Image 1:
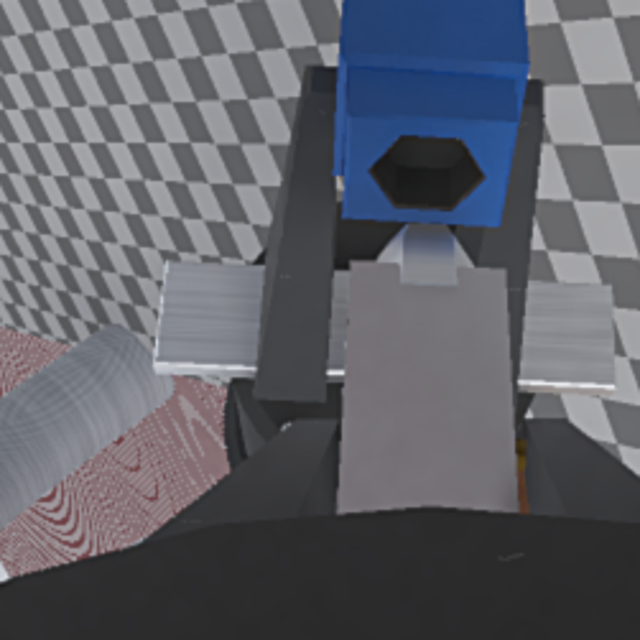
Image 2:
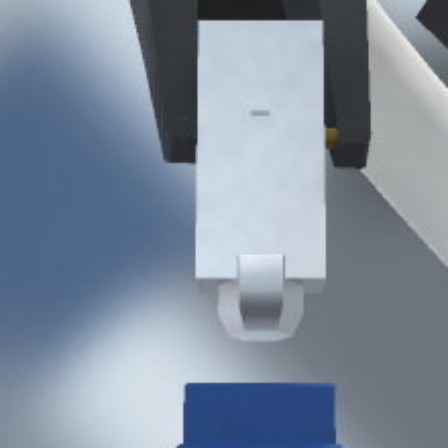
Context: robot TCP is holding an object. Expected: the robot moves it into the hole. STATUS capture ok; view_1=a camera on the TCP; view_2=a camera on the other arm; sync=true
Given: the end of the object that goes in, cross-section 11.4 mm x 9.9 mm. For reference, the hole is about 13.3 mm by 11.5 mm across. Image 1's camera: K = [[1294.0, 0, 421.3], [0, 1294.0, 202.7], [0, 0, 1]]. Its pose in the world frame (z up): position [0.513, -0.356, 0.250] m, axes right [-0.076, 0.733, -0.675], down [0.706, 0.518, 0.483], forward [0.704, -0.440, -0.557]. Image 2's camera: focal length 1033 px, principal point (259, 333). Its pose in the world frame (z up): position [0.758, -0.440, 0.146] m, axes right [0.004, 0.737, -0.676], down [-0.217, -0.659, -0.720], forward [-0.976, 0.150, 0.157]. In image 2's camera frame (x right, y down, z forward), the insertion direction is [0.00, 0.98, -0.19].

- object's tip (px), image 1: (425, 244)
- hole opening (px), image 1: (427, 174)
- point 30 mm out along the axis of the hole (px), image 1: (427, 383)
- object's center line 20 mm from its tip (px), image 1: (425, 385)
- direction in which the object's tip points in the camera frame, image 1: [0.00, -0.72, 0.69]
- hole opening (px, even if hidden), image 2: (259, 391)
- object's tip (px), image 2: (260, 336)
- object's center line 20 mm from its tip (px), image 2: (260, 193)
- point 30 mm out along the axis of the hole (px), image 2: (259, 183)
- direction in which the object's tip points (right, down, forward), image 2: [0.00, 0.98, -0.19]
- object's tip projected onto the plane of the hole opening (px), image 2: (260, 387)
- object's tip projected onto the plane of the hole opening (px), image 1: (425, 202)

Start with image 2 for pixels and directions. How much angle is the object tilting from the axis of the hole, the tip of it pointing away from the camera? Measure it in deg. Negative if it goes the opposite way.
0

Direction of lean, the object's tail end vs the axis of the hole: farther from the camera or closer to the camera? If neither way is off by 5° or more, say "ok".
ok

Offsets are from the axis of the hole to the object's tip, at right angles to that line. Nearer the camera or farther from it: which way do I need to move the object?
Farther from it.

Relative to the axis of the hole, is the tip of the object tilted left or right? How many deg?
0°

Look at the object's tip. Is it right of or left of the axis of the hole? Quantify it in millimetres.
0.2 mm right
